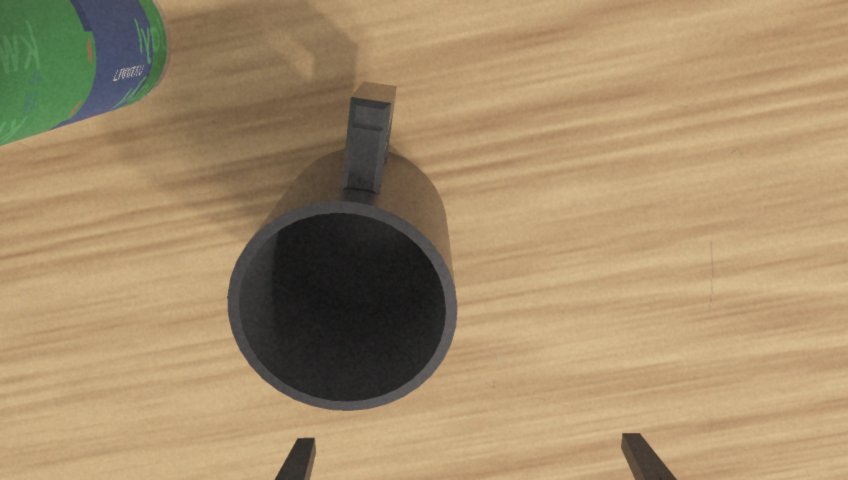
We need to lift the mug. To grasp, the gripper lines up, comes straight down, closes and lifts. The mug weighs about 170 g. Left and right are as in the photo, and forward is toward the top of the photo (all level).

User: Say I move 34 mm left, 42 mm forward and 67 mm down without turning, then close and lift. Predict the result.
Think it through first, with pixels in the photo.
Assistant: Open fingertips: (232, 201) and (466, 197)
Their height above the table: 61 mm
Way in: clear.
The fingers overlap it by 20 mm from their tips.
Width at the pads: 39 mm
Once gripped, the pads press on it head-on.
Weight: about 170 g
Center of mass: (358, 242), 24 mm horizontally from the middle of where it's gripped
The pads can hold that.
Answer: It's held firmly, and lifts cleanly.

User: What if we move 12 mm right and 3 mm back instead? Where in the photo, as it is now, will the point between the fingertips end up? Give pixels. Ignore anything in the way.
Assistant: (518, 453)

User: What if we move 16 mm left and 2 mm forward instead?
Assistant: (401, 435)

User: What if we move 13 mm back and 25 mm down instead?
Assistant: (461, 427)
